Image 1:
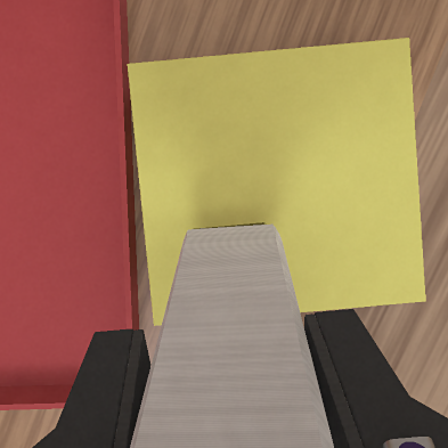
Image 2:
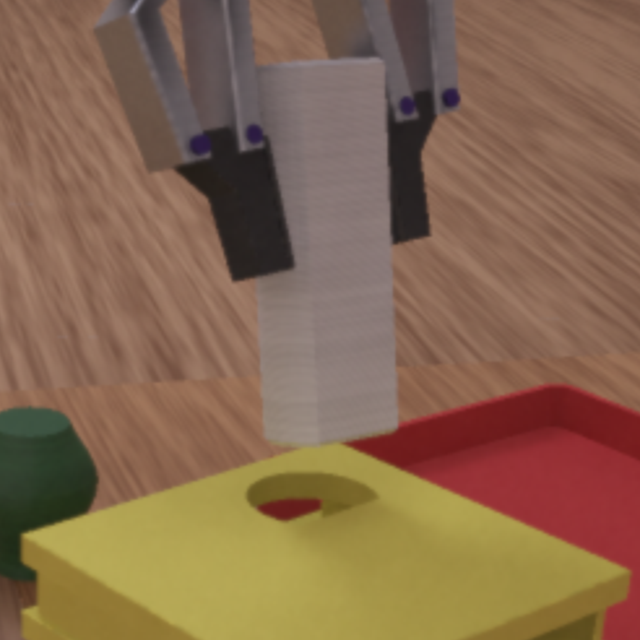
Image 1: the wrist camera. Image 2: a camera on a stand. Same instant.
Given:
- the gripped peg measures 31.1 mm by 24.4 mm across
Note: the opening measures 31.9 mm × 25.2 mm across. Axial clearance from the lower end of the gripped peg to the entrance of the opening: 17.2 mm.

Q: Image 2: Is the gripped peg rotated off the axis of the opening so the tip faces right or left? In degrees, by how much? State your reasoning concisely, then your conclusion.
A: Tip at (331, 437)
50 mm back along its center line: (321, 219)
If it were straight, that would be at (348, 227)
The difference has a component of 27.1 px left
At about 4.52 px/mm, that's 27.1 / 4.52 = 6.0 mm
Its rear end leans asin(6.0 / 50) = 7° that way, so its tip points right
Answer: 7° right
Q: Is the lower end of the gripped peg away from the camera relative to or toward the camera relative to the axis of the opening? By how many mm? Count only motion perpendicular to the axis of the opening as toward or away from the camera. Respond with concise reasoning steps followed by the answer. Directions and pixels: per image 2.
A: Image 2: tip at (331, 437), opening at (313, 498)
Image 1: tip at (232, 251), opening at (230, 251)
Let g be the gap along the axis, d the offset away from image 2's camera, and s the offset to the right in image 2
s ≈ 3.2 mm
In image 2 it looks 14.4 mm out along the axis: 0.91 g + 0.41 d = 14.4
In image 1 it looks 0.6 mm across the axis (right is positive): -0.8 d - 0.6 s = 0.6
Solving: g = 17.2 mm, d = -3.2 mm
Answer: 3.2 mm toward
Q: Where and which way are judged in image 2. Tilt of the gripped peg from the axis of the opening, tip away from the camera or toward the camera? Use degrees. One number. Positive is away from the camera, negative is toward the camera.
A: -13
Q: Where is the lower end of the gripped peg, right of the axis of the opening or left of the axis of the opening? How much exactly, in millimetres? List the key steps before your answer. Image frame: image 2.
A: Tip at (331, 437), opening at (313, 498)
Gap along the axis ≈ 17.2 mm
Pushed straight in, it lands at (326, 504)
Its miss has a component of 13.7 px right
Scale that way ≈ 4.28 px/mm
Offset = 13.7 / 4.28 = 3.2 mm
Answer: 3.2 mm right
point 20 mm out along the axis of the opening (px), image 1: (234, 268)
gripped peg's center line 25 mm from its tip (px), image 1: (232, 300)
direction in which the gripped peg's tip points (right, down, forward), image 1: [0.06, -0.31, 0.95]
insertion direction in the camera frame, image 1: [0.00, -0.06, 1.00]
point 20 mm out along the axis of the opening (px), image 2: (319, 420)
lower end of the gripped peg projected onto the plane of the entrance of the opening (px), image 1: (229, 239)
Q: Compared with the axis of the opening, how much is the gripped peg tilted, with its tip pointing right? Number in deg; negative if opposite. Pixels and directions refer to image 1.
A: 3
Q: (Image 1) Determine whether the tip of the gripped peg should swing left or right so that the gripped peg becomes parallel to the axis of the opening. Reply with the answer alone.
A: left
